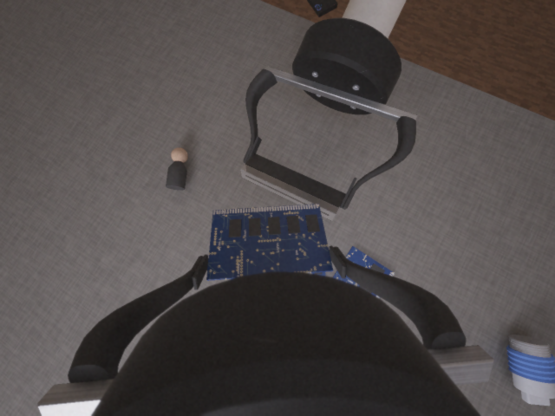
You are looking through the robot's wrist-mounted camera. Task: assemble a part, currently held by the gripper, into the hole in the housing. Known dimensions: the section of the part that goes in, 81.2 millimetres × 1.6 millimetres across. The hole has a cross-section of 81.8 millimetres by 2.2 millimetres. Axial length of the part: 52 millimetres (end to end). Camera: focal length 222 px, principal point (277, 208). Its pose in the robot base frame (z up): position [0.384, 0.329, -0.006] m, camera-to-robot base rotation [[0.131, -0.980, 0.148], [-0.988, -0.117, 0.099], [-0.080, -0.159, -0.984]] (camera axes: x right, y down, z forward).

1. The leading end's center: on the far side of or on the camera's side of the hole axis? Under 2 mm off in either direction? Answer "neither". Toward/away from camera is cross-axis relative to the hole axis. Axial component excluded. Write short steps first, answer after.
Leading end at (266, 207), hole at (284, 194)
Gap along the axis ≈ 25.1 mm
Pushed straight in, it lands at (282, 185)
Its miss has a component of 6.1 px towards the camera
Scale that way ≈ 0.65 px/mm
Offset = 6.1 / 0.65 = 9.4 mm
Final answer: camera's side

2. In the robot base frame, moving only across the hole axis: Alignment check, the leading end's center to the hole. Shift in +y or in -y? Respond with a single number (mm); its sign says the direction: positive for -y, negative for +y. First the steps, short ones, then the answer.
Move right ≈ 6.0 mm, along [-0.45, -0.87, -0.18]
Move away from the camera ≈ 9.4 mm, along [-0.28, 0.33, -0.90]
y: 6.0 × -0.87 + 9.4 × 0.33 = -2.1 mm
Final answer: 2.1

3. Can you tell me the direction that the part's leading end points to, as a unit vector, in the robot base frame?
[0.89, 0.23, -0.39]

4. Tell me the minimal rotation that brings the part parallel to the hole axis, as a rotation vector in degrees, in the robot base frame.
[-14, 1, -31]

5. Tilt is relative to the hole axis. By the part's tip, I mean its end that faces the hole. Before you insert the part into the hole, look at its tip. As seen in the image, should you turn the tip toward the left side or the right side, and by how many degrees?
The right side, 32 degrees

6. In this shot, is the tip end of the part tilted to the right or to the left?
It's tilted to the left.
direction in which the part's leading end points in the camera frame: [-0.08, -0.84, 0.54]
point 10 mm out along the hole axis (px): (279, 202)
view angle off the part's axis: 57°
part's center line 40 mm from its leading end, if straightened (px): (236, 249)
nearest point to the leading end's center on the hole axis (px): (269, 216)
